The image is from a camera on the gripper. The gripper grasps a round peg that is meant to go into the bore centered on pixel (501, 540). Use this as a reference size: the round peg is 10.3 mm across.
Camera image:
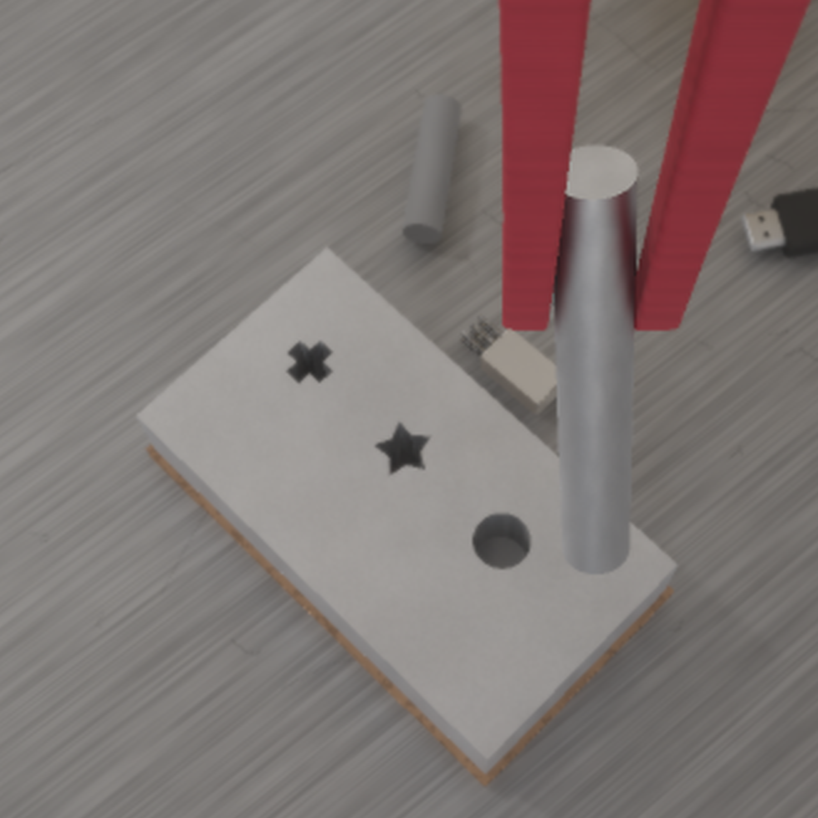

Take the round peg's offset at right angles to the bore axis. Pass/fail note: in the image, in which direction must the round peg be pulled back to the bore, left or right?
Left
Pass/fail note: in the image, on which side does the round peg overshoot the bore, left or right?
Right
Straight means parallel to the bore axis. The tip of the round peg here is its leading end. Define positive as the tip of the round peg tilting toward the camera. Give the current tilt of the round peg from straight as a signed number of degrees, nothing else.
21
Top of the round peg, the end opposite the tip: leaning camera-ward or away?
Away
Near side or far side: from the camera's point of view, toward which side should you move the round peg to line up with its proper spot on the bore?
Far side
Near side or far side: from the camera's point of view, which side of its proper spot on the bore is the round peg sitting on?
Near side
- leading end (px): (595, 547)
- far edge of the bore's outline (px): (507, 513)
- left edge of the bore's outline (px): (473, 535)
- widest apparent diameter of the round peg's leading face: 68 px
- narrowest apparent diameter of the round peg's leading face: 52 px
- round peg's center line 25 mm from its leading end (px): (595, 434)
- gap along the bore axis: 38 mm
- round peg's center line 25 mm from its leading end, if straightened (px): (611, 494)
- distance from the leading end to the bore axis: 18 mm
